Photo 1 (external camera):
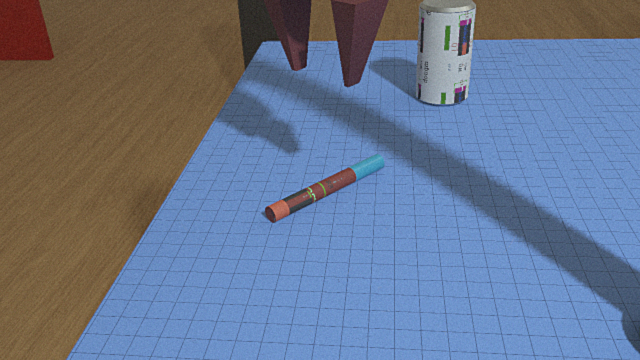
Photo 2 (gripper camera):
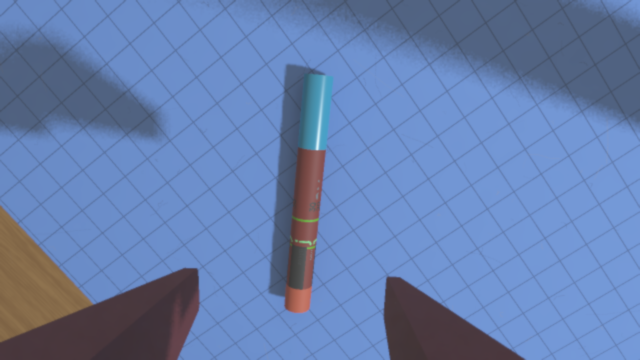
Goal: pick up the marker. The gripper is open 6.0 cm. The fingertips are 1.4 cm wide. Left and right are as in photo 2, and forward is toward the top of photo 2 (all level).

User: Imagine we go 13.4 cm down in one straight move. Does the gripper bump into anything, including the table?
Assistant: Yes.
